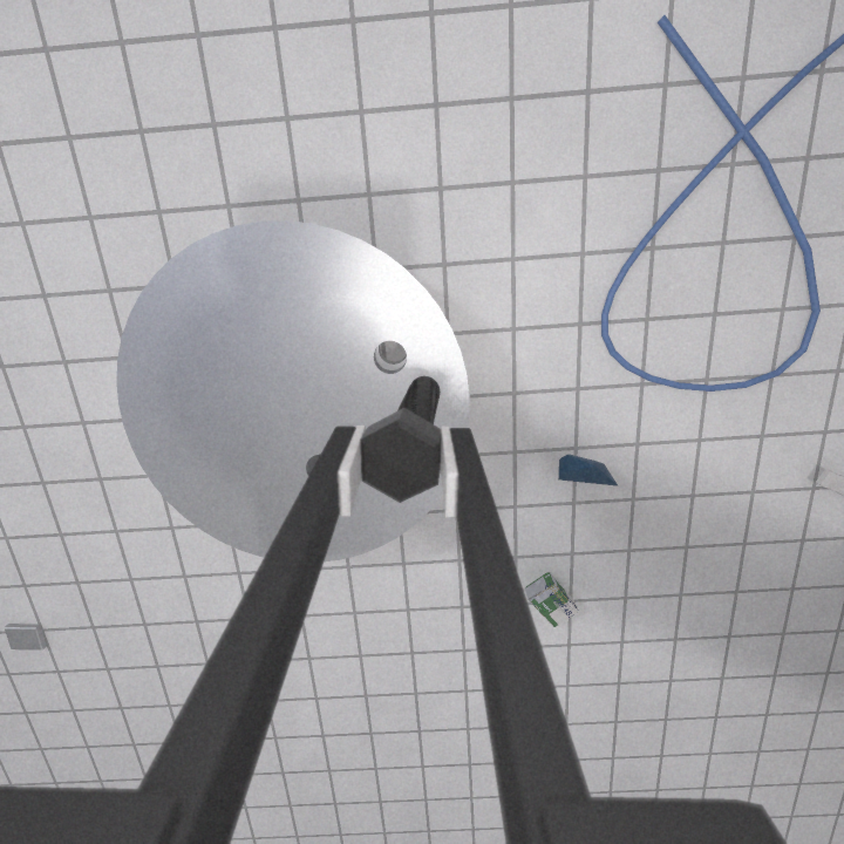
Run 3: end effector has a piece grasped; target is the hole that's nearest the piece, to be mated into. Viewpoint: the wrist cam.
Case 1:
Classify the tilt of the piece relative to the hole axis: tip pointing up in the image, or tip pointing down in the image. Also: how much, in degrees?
1 degree up

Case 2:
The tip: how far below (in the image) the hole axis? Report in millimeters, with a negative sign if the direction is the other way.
10.1

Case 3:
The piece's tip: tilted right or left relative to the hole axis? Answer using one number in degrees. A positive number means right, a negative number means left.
6

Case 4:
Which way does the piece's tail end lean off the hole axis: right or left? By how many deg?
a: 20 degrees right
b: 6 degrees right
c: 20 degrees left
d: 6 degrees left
d

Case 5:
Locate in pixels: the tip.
[424, 390]

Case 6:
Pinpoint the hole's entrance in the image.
[390, 357]

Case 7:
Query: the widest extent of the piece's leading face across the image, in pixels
30

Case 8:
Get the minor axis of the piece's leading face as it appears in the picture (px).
29

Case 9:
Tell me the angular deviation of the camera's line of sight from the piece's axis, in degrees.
15

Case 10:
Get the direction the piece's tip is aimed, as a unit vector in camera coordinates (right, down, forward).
[0.11, -0.33, 0.94]

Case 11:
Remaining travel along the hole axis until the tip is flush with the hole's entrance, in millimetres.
Unclear when looking along the axis: probably 9 to 29 mm. A look from the side would settle it.

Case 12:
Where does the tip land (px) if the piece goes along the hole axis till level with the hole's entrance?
[424, 382]

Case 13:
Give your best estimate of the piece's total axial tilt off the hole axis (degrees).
6
